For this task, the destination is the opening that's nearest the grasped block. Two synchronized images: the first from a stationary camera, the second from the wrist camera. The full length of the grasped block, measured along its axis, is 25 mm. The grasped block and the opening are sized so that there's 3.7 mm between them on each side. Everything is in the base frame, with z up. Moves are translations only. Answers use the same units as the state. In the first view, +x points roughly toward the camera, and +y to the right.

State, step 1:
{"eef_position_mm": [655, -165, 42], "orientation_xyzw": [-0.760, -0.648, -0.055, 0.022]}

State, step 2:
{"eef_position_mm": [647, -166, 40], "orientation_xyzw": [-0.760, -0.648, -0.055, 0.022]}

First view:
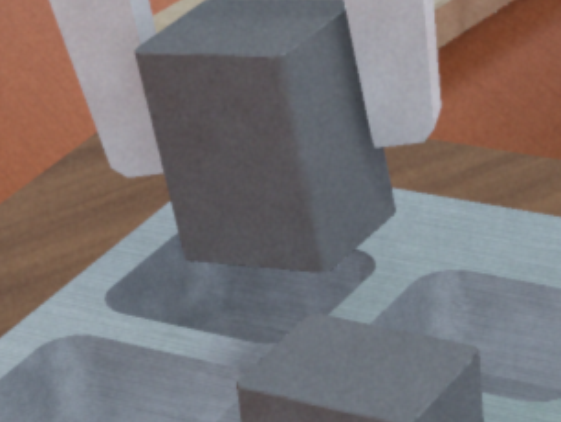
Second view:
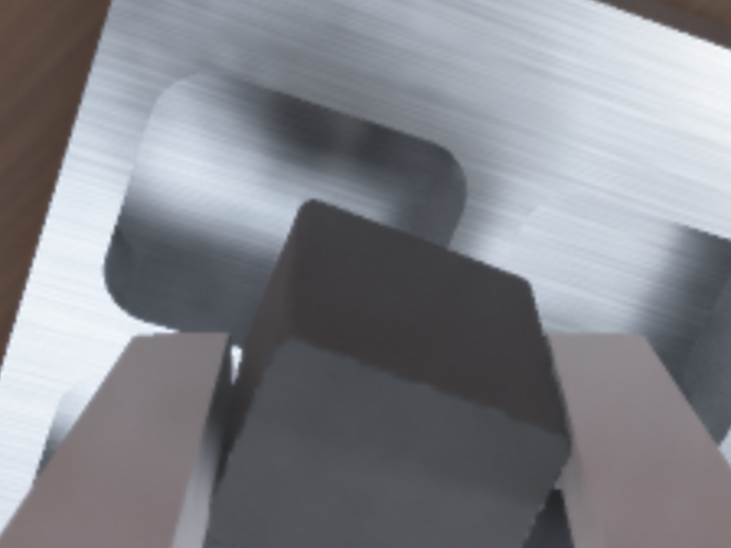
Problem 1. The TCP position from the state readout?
[647, -166, 40]
